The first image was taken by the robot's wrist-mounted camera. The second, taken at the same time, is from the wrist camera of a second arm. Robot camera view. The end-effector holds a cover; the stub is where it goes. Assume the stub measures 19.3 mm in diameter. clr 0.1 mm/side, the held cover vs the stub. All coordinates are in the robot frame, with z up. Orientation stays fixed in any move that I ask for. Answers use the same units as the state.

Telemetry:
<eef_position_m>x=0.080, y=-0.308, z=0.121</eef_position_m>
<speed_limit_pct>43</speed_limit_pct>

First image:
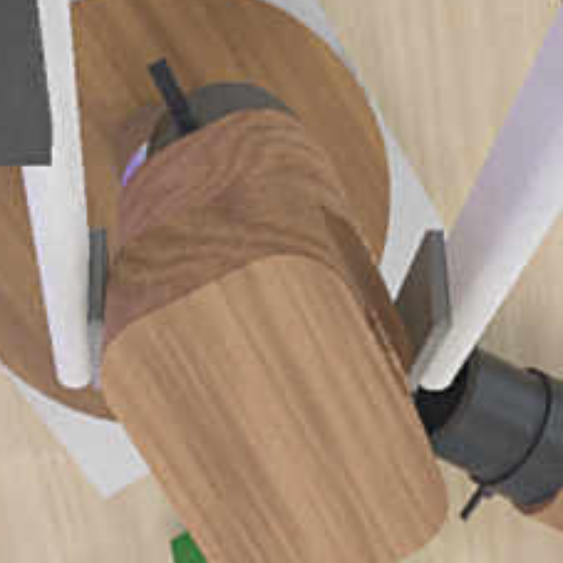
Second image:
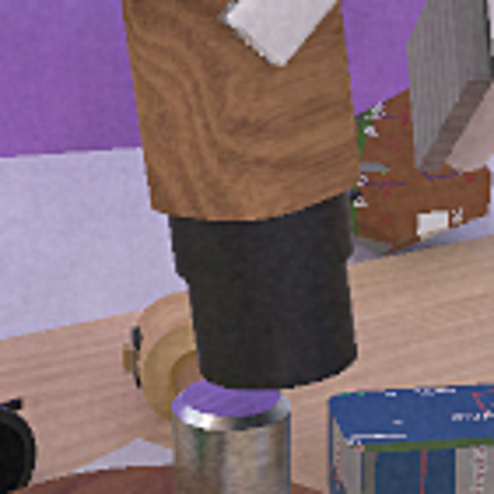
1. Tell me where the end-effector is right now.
x=0.080, y=-0.308, z=0.121
